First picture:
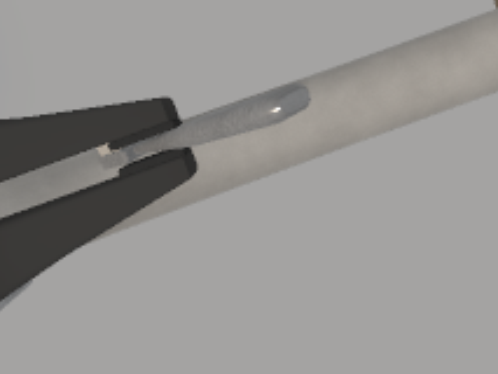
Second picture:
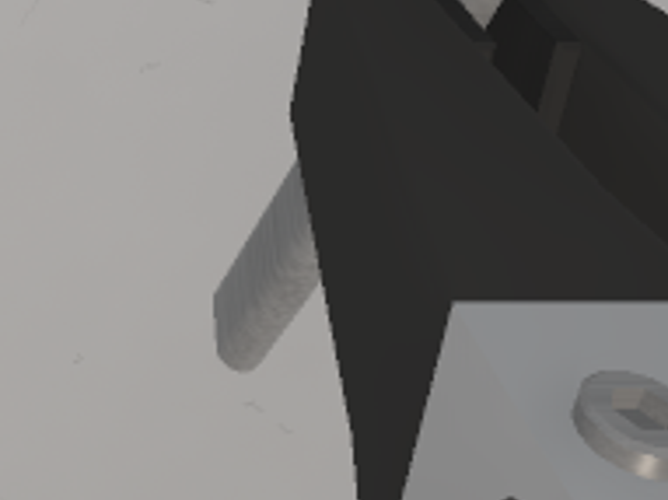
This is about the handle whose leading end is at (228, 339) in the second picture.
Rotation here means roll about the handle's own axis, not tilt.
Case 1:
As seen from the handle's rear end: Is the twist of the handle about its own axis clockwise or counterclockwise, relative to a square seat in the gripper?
Clockwise
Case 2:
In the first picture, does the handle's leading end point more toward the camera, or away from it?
Toward
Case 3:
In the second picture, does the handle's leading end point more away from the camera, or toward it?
Away
